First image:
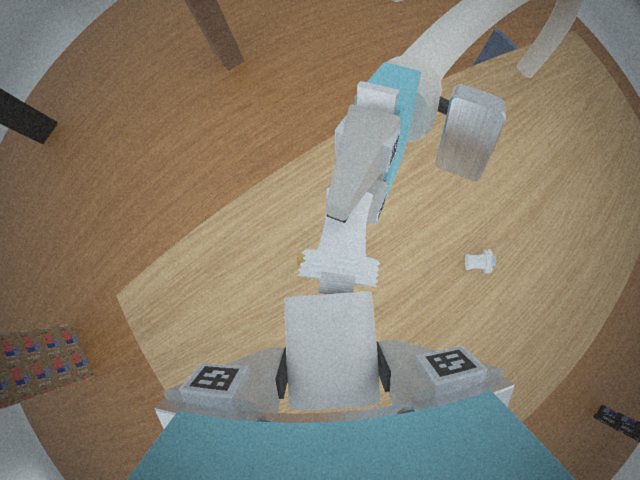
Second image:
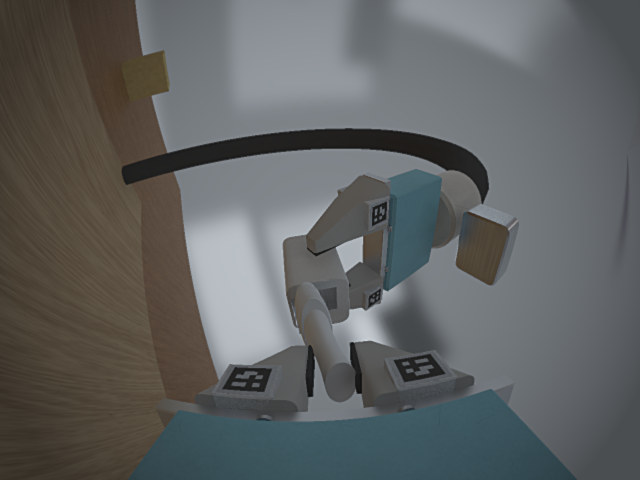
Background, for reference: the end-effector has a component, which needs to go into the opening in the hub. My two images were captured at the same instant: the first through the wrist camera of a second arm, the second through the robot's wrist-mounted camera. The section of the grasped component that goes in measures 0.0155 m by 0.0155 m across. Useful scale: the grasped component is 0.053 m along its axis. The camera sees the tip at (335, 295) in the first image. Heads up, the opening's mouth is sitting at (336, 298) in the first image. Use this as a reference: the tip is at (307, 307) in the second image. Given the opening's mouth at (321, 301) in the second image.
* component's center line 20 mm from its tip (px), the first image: (341, 254)
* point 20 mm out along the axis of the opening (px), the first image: (333, 256)
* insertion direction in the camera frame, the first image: [0.06, 0.92, -0.38]
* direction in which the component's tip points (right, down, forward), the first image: [-0.16, 0.96, -0.24]
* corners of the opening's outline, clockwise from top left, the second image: (303, 293), (336, 287), (337, 309), (307, 314)
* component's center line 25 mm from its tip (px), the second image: (320, 338)
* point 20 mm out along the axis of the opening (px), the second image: (327, 331)
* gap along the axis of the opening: 2.7 mm
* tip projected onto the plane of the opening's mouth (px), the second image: (307, 304)
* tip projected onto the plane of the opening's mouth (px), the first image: (335, 301)

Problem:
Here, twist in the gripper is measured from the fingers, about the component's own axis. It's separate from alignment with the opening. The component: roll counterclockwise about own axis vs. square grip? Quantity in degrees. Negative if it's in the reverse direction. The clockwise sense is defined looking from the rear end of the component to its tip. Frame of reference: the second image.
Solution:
3

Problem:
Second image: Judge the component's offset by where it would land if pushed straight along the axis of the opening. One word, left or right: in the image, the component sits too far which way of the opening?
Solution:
left

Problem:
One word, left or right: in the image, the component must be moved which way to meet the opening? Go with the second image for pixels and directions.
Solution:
right

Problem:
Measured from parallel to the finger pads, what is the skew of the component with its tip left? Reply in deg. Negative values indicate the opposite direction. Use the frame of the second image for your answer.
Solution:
15

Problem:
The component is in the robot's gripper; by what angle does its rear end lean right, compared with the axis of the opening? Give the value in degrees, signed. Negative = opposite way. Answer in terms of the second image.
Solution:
8

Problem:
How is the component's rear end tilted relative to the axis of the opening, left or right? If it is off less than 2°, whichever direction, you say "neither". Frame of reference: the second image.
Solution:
right

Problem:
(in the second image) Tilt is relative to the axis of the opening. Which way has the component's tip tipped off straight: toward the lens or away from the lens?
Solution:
Away from the lens, by 12°.

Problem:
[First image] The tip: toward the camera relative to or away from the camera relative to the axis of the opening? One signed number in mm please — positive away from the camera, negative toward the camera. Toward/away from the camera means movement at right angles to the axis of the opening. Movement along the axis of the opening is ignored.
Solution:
7.5
